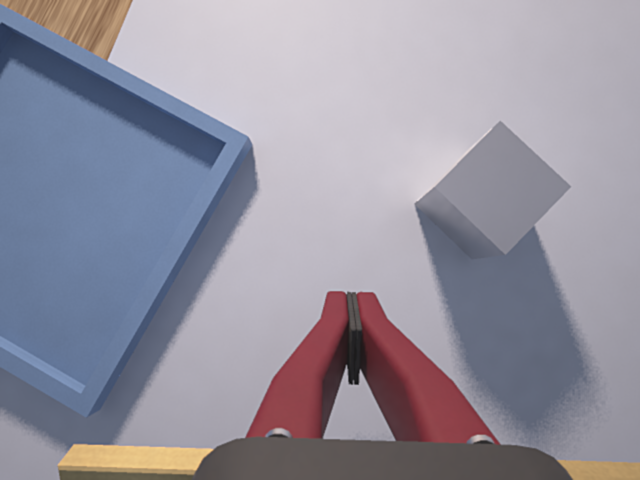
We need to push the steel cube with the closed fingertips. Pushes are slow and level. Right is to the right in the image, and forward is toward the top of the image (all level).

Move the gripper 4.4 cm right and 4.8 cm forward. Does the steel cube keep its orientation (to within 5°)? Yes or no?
No
